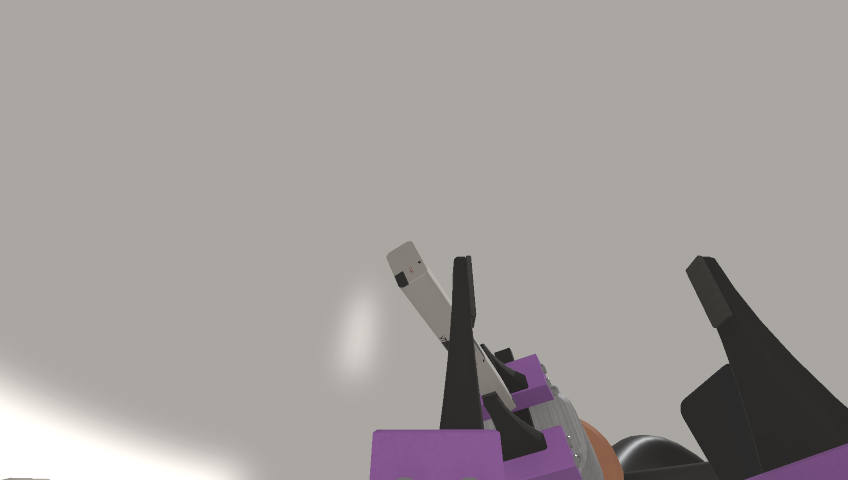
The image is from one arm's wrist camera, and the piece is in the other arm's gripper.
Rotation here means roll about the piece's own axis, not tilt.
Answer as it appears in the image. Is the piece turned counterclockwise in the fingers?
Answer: Yes
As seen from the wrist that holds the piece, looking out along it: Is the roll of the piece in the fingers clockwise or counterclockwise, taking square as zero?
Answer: Clockwise
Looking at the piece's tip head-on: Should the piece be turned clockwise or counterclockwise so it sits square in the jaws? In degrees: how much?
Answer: Clockwise, 14°
